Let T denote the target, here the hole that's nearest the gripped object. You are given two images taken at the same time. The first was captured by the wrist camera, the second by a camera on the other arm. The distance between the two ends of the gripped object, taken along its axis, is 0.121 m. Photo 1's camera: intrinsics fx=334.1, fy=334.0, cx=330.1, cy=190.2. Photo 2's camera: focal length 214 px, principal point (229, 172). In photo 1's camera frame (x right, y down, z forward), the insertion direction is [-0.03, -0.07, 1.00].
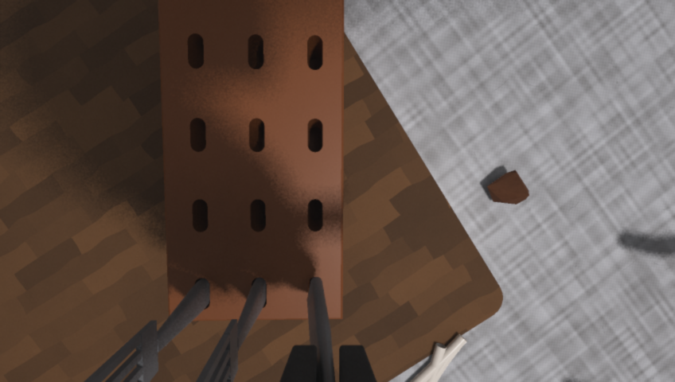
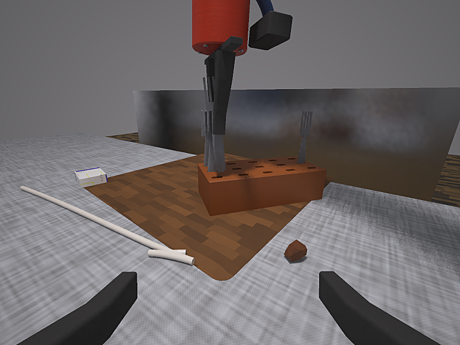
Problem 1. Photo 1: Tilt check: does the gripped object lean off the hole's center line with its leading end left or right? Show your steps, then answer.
Leading end at (314, 286)
50 mm back along its center line: (322, 357)
If it were straight, that would be at (311, 341)
The difference has a component of 11.6 px right
At about 3.01 px/mm, that's 11.6 / 3.01 = 3.9 mm
Its back end leans asin(3.9 / 50) = 4° that way, so its leading end points left
So: left

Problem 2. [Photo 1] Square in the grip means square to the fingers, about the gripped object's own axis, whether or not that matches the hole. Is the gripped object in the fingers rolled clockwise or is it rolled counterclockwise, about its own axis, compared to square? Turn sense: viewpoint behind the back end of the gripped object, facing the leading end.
clockwise

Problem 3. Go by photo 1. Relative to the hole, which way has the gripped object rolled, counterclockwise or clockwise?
clockwise

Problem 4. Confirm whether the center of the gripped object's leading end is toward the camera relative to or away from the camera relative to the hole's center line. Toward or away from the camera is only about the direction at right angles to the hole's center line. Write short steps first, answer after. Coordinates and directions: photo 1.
Photo 1: leading end at (314, 286), hole at (315, 292)
Photo 2: leading end at (221, 171), hole at (217, 177)
Let g be the gap along the axis, d the offset away from photo 1's camera, and s the offset to the right in photo 1
s ≈ -0.8 mm
In photo 1 it looks -2.7 mm out along the axis: 0.36 g + 0.93 d + 0.01 s = -2.7
In photo 2 it looks 7.6 mm out along the axis: 0.94 g - 0.08 d - 0.34 s = 7.6
Solving: g = 7.3 mm, d = -5.7 mm
So: toward

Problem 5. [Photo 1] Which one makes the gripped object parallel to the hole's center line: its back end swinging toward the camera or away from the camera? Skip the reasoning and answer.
toward

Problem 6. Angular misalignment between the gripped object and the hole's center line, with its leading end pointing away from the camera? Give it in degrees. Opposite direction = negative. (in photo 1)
-7

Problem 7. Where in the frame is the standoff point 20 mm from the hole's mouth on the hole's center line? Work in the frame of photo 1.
(314, 309)

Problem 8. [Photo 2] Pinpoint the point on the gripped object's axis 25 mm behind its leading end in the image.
(219, 154)

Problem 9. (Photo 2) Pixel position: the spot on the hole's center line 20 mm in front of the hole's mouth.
(217, 163)

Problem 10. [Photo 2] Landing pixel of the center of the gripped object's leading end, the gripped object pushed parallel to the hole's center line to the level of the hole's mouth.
(221, 176)

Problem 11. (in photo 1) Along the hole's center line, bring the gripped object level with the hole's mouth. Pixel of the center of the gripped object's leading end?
(314, 281)
